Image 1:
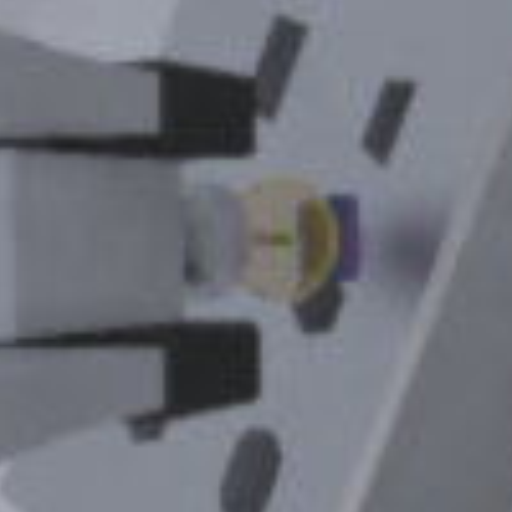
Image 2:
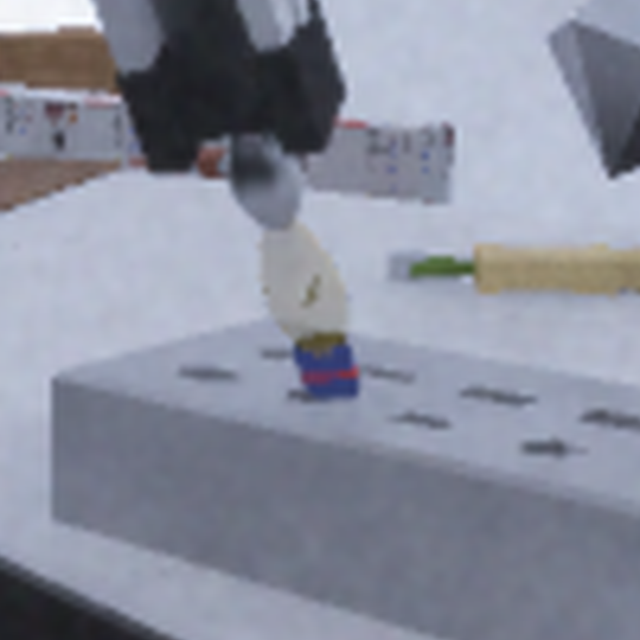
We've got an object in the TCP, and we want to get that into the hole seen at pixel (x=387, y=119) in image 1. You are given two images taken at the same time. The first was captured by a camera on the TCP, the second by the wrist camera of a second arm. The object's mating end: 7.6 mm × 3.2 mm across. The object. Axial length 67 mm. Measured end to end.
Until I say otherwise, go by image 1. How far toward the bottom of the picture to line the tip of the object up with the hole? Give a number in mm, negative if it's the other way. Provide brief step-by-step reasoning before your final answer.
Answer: Leading end at [349, 237], hole at [387, 119]
Gap along the axis ≈ 2.1 mm
Pushed straight in, it lands at [364, 241]
Its miss has a component of 124.0 px toward the bottom of the picture
Scale that way ≈ 10.85 px/mm
Offset = 124.0 / 10.85 = 11.4 mm
So: -11.4

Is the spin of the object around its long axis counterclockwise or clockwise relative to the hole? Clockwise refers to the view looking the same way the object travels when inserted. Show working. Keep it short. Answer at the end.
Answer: Across its leading end, its midline runs from [349, 212] to [349, 263]
Matched to the hole, that would run from [358, 214] to [340, 261]
So it's rolled about 23° counterclockwise
So: Counterclockwise

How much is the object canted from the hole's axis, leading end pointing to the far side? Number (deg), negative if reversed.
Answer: 27

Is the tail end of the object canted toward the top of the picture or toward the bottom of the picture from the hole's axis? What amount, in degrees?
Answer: Down, 4°
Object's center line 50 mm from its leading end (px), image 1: [105, 242]
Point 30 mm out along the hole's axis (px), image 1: [139, 40]
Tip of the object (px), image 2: [339, 394]
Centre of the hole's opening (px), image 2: [423, 420]
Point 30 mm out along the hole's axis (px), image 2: [427, 192]
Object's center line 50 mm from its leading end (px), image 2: [229, 73]
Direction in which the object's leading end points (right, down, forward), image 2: [0.35, 0.83, 0.43]
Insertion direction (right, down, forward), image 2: [0.02, 0.99, 0.15]
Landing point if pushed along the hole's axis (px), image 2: [339, 410]

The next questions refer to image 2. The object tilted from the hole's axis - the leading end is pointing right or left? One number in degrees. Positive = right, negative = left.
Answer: 15

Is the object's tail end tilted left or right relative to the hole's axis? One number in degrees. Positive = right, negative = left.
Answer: -15
